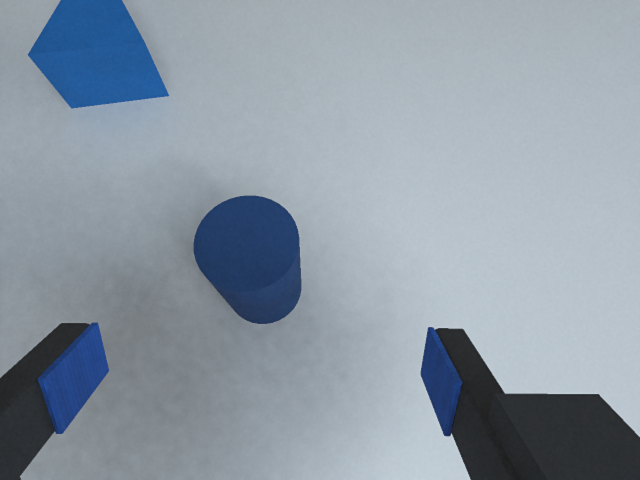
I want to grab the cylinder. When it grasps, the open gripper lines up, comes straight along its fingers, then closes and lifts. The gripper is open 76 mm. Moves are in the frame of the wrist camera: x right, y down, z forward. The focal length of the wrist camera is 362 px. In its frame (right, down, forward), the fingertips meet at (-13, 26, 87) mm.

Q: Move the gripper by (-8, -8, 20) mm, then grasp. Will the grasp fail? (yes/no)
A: yes

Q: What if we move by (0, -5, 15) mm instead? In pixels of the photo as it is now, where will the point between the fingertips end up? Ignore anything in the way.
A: (274, 313)

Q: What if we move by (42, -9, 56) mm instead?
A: (394, 284)

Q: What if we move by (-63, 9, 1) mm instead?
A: (5, 384)

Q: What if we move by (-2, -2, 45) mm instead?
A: (279, 305)
